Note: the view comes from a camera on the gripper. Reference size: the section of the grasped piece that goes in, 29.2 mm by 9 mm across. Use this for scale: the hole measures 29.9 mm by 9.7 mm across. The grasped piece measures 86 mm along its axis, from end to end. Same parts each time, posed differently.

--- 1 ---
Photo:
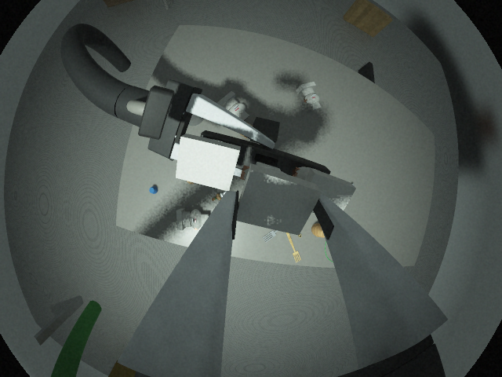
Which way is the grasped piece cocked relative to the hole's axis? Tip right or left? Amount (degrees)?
Left, 1°
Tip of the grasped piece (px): [267, 168]
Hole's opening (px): [266, 160]

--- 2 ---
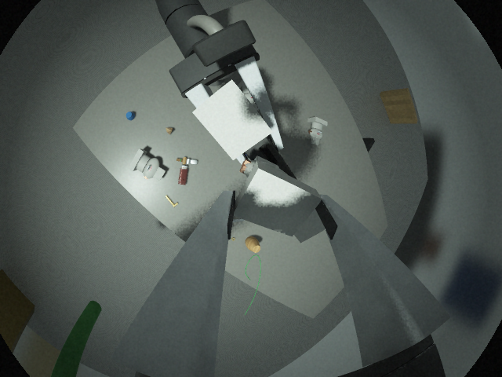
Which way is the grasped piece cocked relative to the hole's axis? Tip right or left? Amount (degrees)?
Left, 1°
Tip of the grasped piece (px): [266, 163]
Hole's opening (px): [268, 156]

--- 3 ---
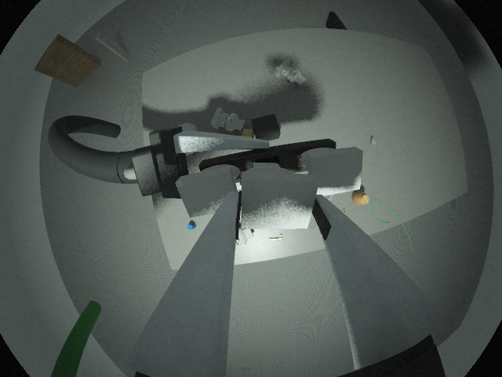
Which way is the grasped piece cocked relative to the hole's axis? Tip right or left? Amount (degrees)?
Left, 2°
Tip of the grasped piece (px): [265, 166]
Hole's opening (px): [267, 161]

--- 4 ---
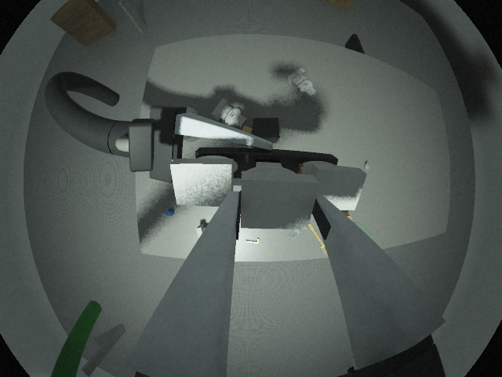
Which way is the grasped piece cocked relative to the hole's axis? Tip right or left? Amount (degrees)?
0°
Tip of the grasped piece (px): [268, 165]
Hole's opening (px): [267, 163]

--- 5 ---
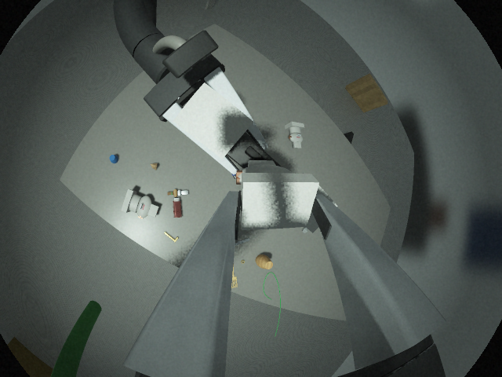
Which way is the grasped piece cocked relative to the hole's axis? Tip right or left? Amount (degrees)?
Right, 1°
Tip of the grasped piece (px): [260, 163]
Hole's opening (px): [256, 156]

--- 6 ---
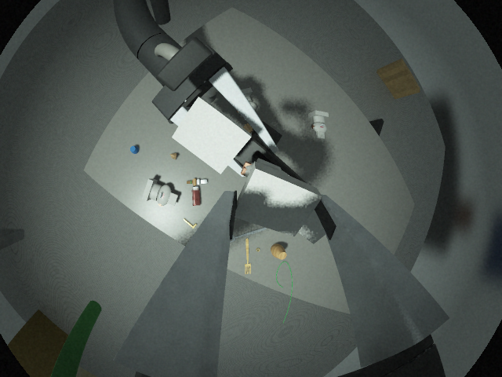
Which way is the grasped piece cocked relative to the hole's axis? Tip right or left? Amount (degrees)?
Left, 1°
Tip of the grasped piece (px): [267, 165]
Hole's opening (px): [264, 161]

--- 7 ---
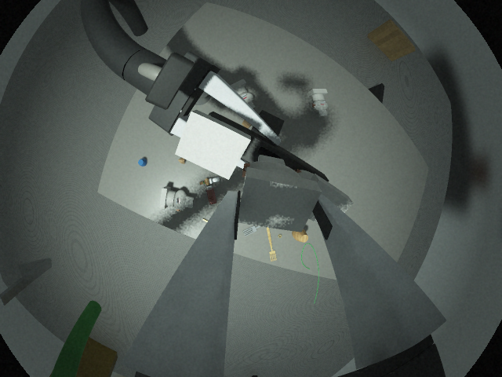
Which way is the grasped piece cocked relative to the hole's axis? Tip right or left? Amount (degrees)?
Right, 2°
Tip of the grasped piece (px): [270, 160]
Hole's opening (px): [269, 155]

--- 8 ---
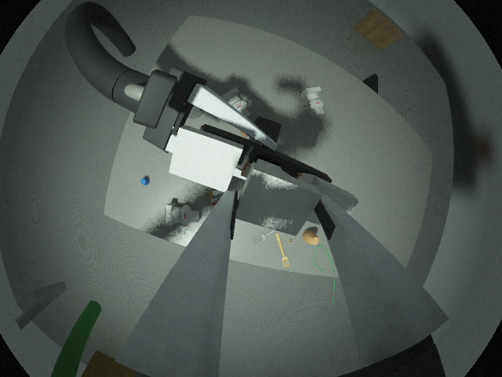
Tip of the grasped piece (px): [268, 165]
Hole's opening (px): [267, 162]
